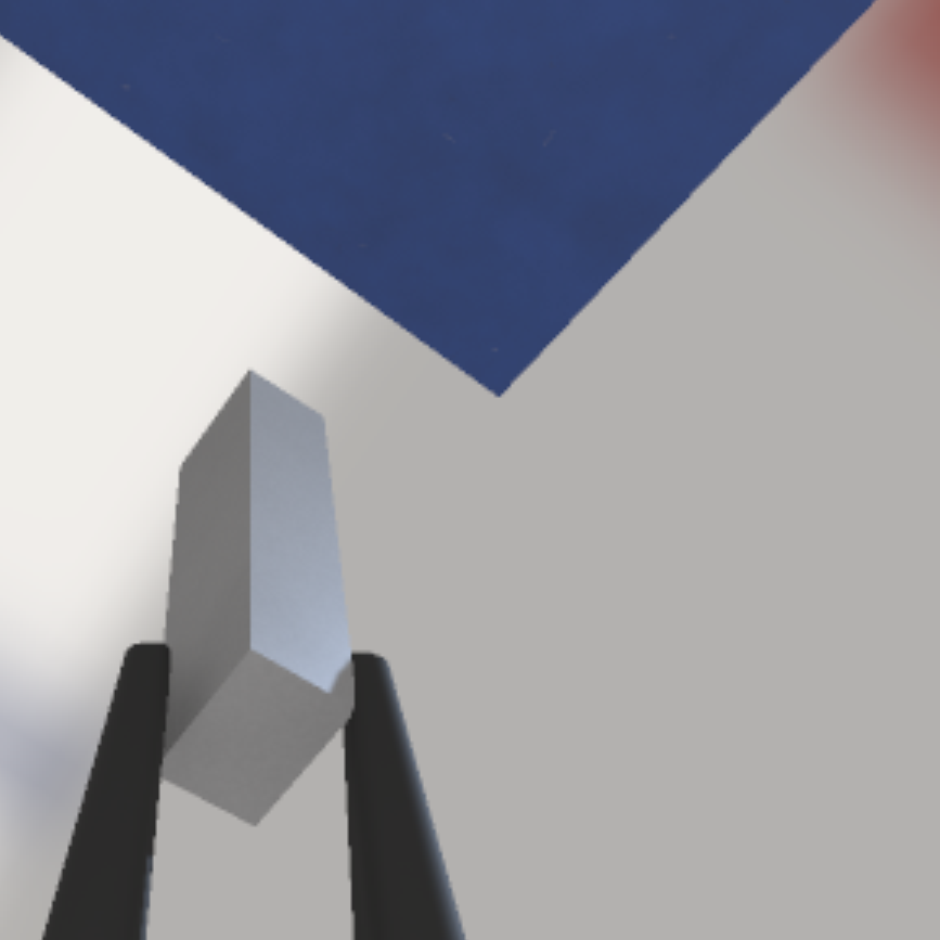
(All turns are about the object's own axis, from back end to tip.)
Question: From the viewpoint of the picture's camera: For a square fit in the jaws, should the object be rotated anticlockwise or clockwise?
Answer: Anticlockwise
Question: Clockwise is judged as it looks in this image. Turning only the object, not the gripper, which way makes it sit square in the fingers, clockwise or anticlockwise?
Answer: Anticlockwise
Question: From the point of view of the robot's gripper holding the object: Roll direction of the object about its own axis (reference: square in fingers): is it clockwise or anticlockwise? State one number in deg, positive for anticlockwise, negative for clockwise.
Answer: -31
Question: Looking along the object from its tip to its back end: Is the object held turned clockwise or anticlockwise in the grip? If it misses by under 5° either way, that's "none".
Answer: Anticlockwise
